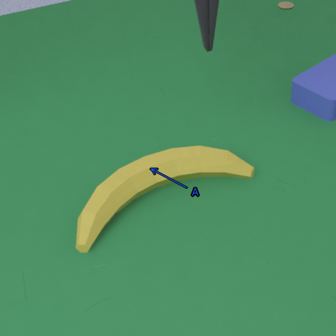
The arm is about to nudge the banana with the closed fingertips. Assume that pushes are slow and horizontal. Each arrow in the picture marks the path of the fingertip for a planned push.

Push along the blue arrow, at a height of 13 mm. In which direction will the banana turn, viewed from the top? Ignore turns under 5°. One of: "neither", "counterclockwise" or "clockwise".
counterclockwise
